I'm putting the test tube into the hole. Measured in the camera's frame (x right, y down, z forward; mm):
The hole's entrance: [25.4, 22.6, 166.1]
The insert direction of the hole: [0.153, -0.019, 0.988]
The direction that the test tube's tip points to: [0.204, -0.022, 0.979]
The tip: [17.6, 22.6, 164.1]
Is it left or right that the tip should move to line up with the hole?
right

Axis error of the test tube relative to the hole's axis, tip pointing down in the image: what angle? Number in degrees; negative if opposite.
0

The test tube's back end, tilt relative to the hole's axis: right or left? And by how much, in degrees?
left, 3 degrees
